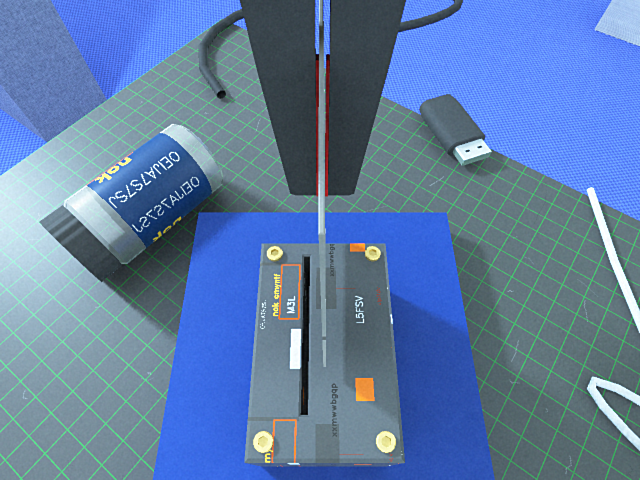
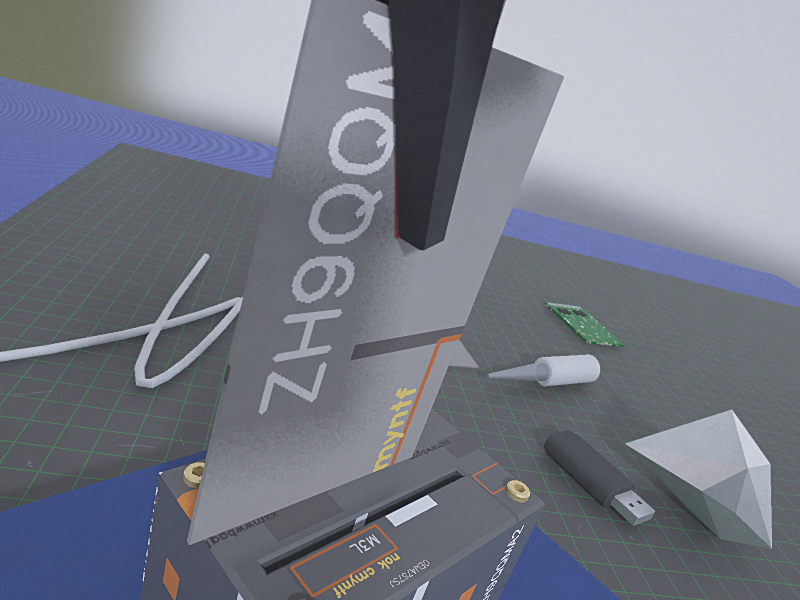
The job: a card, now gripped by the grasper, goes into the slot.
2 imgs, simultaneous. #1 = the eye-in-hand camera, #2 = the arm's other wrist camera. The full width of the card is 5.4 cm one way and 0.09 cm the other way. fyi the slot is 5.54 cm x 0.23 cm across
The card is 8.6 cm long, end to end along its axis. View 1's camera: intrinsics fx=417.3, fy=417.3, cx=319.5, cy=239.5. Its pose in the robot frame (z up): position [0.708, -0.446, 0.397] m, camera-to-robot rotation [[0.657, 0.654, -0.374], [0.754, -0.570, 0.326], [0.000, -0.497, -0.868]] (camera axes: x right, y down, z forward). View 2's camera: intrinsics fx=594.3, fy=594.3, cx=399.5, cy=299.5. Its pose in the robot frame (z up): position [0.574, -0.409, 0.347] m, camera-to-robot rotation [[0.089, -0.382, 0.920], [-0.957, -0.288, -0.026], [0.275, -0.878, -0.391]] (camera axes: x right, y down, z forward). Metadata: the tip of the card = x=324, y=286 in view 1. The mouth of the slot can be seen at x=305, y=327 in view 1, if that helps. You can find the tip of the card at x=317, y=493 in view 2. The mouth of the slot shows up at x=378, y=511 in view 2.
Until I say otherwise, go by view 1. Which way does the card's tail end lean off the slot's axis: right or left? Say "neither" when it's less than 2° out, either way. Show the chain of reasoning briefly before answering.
Tip at x=324, y=286
50 mm back along its center line: x=323, y=208
If it were straight, that would be at x=326, y=204
The difference has a component of 3.2 px left
At about 4.15 px/mm, that's 3.2 / 4.15 = 0.8 mm
Its tail end leans asin(0.8 / 50) = 1° that way, so its tip points right
Answer: neither
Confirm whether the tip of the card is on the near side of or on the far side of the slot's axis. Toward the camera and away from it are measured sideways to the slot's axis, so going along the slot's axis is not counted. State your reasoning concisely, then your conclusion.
View 1: tip at x=324, y=286, slot at x=305, y=327
View 2: tip at x=317, y=493, slot at x=378, y=511
Let g be the gap along the axis, d the offset away from view 1's camera, and s the offset to the right in view 1
s ≈ 6.8 mm
In view 1 it looks 13.0 mm out along the axis: 0.31 g + 0.95 d - 0.07 s = 13.0
In view 2 it looks -0.9 mm out along the axis: 0.74 g - 0.57 d + 0.36 s = -0.9
Solving: g = 5.1 mm, d = 12.5 mm
Answer: Far side
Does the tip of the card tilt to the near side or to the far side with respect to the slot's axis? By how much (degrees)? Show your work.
Tip at x=324, y=286
50 mm back along its center line: x=323, y=208
If it were straight, that would be at x=326, y=204
The difference has a component of 4.3 px to the near side
At about 3.44 px/mm, that's 4.3 / 3.44 = 1.2 mm
Its tail end leans asin(1.2 / 50) = 1° that way, so its tip points to the far side
Answer: Far side, 1°
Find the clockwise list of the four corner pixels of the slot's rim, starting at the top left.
x=304, y=255, x=310, y=255, x=307, y=414, x=300, y=414
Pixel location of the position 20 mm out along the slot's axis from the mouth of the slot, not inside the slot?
x=303, y=306
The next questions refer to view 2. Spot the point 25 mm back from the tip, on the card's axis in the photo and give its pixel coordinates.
x=352, y=389
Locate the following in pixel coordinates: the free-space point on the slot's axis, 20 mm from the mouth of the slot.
x=404, y=435
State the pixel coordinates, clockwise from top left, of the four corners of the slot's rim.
x=261, y=561, x=457, y=468, x=463, y=474, x=268, y=570
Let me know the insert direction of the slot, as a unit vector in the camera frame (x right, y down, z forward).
[-0.27, 0.88, 0.39]
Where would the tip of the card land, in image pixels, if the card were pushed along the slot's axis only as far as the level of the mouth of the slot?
x=311, y=512
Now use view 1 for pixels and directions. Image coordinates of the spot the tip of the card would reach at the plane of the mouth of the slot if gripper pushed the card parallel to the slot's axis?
x=324, y=292
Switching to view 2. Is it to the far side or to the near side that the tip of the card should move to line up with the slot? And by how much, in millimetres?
Far side, 6.1 mm
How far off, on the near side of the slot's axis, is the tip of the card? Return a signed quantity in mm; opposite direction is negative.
6.1
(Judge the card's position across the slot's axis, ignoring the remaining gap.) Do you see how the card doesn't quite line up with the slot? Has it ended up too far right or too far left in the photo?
It's ended up too far left.
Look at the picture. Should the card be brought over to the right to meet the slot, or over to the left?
right
